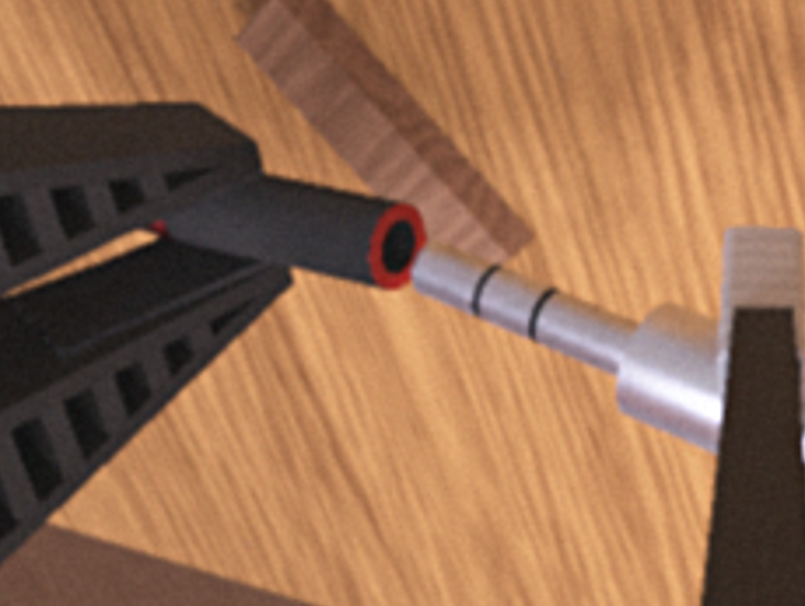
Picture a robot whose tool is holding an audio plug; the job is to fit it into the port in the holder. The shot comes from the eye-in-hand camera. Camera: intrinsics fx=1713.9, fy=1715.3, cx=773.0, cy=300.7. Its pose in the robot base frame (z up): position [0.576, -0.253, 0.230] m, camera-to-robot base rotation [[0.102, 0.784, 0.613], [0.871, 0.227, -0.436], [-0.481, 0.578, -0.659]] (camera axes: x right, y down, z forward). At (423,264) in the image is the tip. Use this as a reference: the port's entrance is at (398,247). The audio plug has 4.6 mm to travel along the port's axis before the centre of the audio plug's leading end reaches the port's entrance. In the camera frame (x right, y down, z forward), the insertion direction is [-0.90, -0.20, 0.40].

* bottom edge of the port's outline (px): (392,275)
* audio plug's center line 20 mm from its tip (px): (571,326)
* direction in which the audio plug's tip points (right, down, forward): [-0.88, -0.34, 0.34]
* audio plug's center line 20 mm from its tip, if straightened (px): (573,298)
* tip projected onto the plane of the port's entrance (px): (390,256)

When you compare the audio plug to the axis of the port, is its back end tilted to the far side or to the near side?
far side

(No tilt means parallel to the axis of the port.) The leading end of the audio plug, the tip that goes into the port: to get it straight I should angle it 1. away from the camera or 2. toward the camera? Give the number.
1

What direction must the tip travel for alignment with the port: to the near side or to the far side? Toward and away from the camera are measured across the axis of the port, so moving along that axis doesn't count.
far side

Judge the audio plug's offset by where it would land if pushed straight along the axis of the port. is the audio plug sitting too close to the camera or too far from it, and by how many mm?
too close to the camera, 1 mm

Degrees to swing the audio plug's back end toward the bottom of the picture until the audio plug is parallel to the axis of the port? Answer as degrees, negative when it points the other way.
-8.5

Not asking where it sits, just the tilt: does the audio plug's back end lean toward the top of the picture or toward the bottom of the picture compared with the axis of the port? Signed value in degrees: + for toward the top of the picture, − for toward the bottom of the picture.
-8.5

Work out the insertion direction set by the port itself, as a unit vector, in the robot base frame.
[0.00, -1.00, 0.05]

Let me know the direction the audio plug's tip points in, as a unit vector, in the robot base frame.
[-0.15, -0.99, 0.00]
